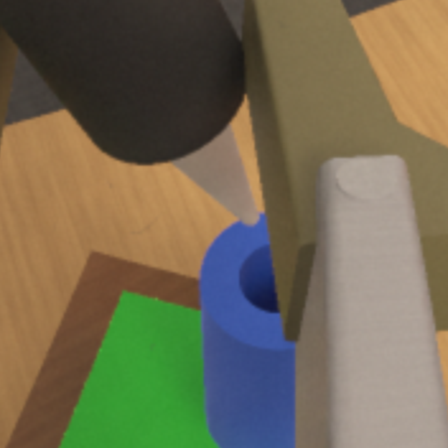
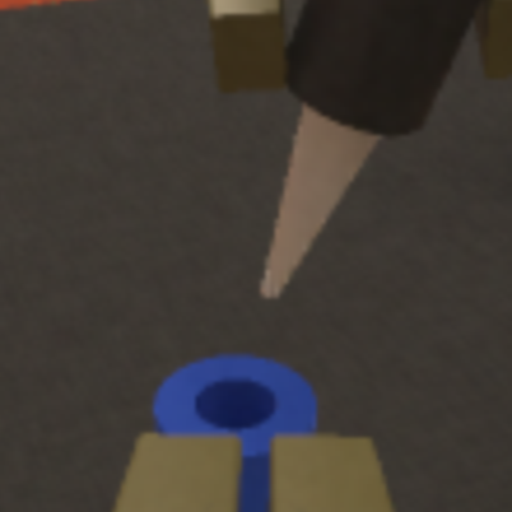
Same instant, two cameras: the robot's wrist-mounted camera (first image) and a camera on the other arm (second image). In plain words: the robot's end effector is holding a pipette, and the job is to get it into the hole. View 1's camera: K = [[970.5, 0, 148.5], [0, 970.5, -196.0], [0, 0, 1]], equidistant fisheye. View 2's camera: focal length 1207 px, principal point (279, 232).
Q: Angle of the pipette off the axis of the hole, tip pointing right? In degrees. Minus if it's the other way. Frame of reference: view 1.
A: 18
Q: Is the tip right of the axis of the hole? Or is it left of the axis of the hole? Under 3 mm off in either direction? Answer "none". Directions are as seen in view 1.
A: left
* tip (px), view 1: (251, 218)
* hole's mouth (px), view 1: (279, 277)
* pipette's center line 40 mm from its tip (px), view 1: (140, 51)
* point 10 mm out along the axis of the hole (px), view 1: (282, 249)
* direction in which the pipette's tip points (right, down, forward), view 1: [0.37, 0.75, 0.55]
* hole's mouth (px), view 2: (235, 403)
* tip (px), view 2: (269, 293)
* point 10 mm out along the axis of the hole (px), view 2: (235, 349)
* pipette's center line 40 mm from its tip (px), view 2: (373, 44)
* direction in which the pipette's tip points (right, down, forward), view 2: [-0.33, 0.81, 0.48]
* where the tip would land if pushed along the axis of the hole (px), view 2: (266, 404)
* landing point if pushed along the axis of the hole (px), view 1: (248, 278)
